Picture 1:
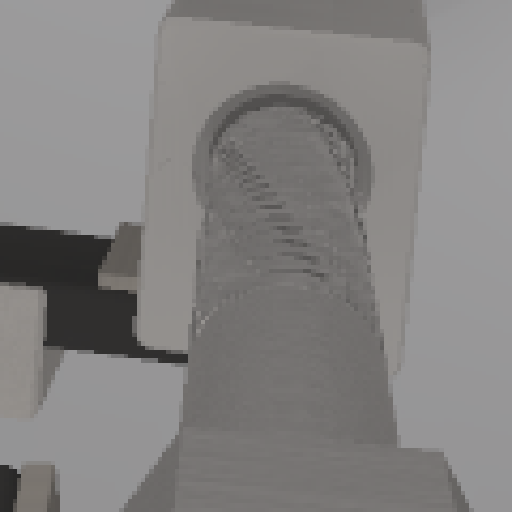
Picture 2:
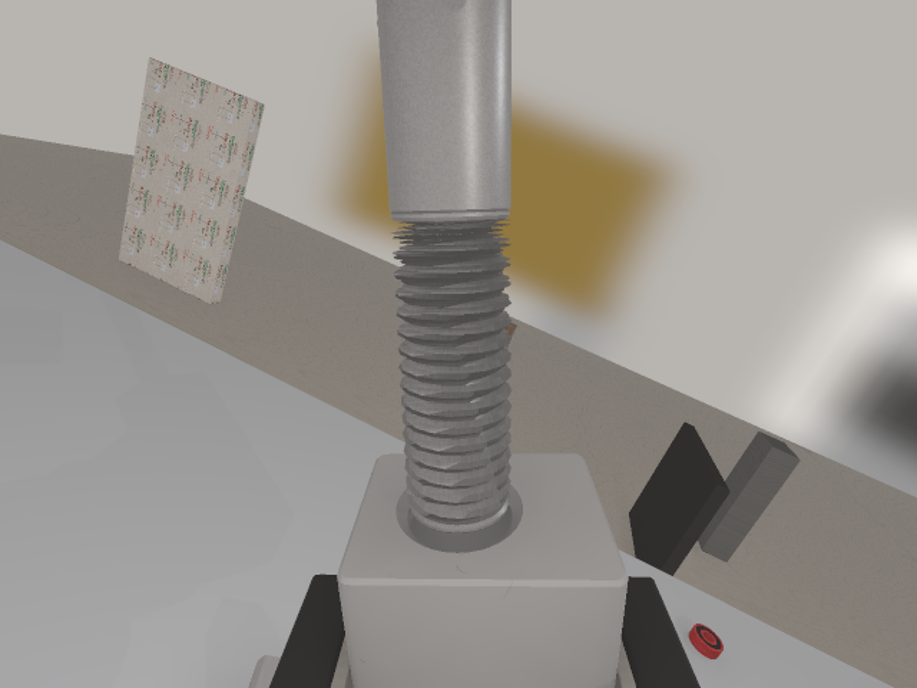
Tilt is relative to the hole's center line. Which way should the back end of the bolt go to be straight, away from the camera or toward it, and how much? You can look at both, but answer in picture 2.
Toward the camera, 4 degrees.

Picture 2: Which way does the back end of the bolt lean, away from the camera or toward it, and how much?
Away from the camera, 4 degrees.
